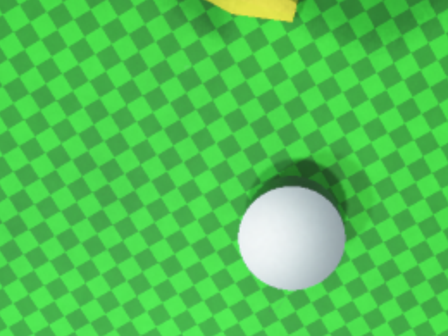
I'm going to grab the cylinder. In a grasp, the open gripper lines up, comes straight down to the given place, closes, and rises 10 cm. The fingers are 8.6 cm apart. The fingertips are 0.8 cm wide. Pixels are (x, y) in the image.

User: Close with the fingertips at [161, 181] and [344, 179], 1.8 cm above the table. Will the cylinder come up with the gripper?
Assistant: No
